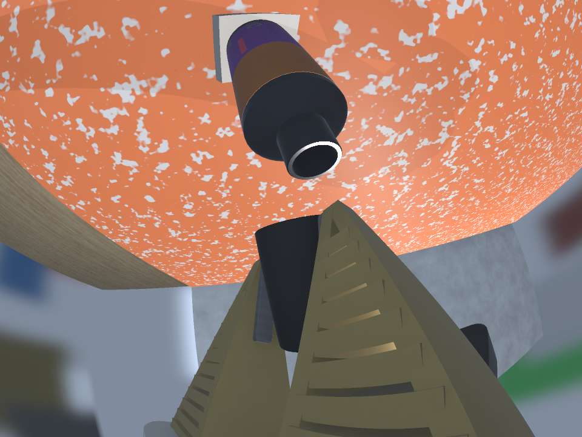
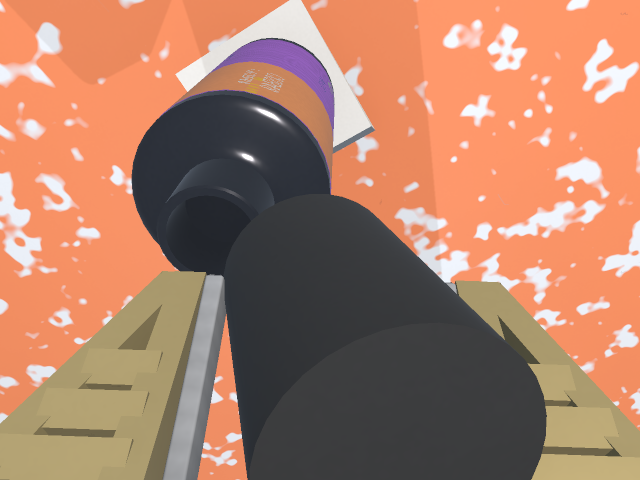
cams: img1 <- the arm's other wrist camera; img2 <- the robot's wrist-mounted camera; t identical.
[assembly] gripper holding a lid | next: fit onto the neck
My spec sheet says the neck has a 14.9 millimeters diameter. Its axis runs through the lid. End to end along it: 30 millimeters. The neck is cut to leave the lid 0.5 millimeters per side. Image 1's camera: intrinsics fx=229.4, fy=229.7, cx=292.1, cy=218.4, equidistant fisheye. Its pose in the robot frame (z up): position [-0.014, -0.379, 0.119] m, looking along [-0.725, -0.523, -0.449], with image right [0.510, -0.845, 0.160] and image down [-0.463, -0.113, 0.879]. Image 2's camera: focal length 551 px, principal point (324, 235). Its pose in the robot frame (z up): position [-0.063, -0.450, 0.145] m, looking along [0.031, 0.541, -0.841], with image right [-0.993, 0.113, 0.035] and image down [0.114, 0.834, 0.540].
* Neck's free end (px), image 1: (315, 162)
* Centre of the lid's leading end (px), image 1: (293, 225)
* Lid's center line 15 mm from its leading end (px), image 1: (305, 281)
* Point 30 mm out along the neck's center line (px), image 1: (363, 277)
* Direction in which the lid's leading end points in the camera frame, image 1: [-0.21, -0.96, 0.17]
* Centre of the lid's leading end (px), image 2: (313, 278)
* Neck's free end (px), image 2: (211, 237)
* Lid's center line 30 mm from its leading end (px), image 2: (403, 457)
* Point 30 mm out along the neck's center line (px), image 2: (137, 395)
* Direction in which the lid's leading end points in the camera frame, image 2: [-0.22, -0.33, 0.92]
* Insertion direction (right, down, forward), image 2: [0.03, -0.45, 0.89]
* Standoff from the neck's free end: 10 mm
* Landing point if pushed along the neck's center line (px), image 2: (316, 239)
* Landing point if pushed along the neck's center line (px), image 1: (283, 193)
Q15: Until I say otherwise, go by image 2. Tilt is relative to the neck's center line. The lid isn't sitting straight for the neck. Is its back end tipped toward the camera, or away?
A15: Toward
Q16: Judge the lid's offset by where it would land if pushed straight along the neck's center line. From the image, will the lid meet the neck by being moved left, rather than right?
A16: Yes
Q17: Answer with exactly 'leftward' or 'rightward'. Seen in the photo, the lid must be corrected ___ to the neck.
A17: leftward
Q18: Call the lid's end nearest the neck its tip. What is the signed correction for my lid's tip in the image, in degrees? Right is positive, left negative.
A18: 12°
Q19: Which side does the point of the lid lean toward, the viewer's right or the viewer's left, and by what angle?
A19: The viewer's left, 12°
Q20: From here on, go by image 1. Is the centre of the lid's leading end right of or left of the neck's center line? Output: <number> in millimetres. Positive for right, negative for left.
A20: -11
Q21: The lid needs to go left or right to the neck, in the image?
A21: Right
